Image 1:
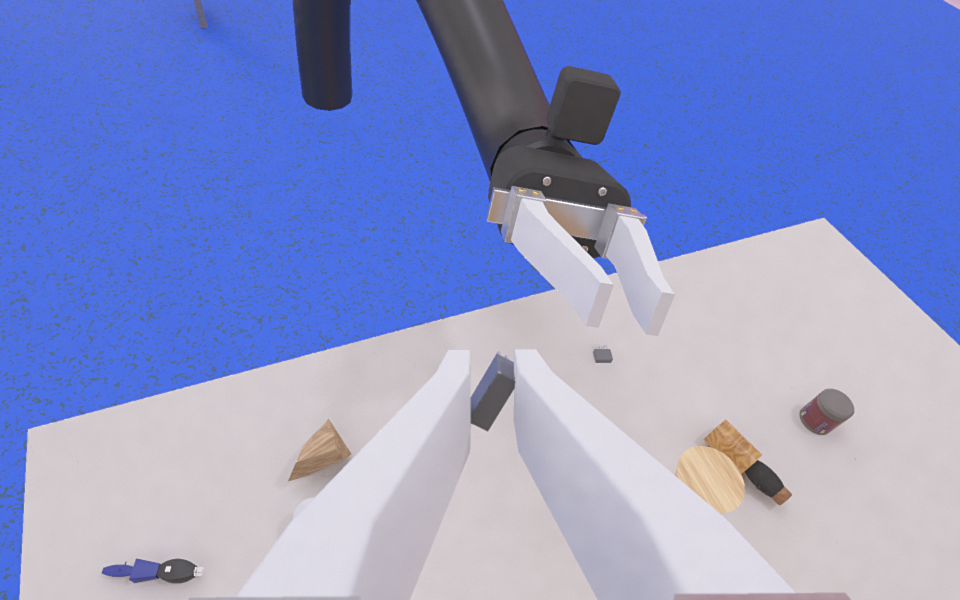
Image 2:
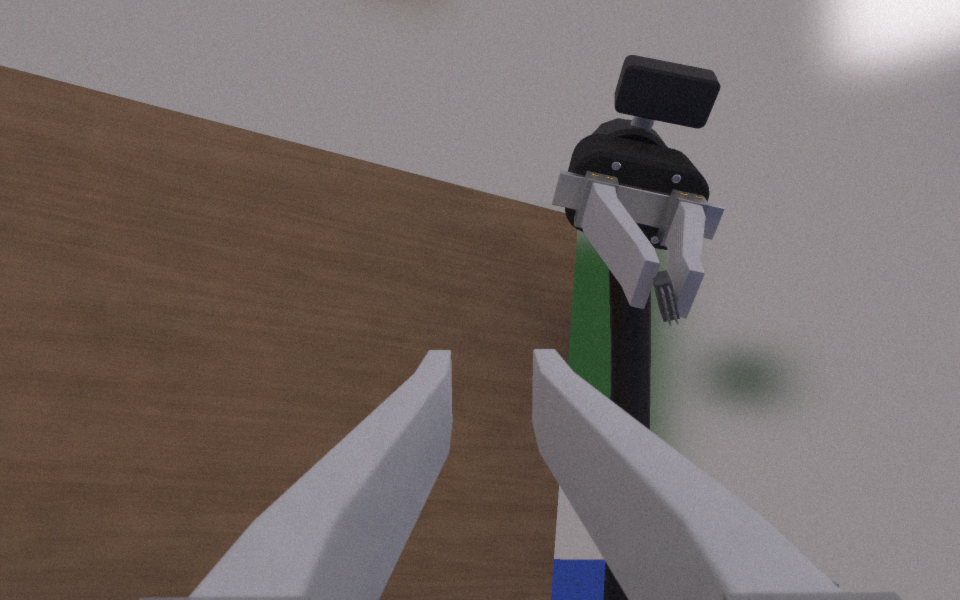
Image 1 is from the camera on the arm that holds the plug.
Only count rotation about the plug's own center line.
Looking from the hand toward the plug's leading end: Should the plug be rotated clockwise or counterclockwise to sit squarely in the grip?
Counterclockwise
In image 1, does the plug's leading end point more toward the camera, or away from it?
Away
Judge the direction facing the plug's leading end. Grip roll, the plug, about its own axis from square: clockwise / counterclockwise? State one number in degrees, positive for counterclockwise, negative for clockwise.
29
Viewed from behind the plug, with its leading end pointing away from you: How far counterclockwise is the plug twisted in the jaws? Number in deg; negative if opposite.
-29
